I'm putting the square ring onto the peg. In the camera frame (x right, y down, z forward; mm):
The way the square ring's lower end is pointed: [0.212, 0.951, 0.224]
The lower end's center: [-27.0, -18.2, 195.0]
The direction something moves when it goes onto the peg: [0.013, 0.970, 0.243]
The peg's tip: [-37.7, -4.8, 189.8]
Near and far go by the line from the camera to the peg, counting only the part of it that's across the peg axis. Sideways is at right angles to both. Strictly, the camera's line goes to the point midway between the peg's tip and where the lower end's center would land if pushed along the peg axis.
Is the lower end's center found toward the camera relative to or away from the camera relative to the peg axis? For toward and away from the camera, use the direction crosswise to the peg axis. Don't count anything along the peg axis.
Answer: Away
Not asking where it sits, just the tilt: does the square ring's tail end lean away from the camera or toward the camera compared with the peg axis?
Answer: Away
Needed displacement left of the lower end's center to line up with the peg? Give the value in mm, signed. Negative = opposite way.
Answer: 12
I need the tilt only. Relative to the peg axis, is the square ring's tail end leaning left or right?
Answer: Left
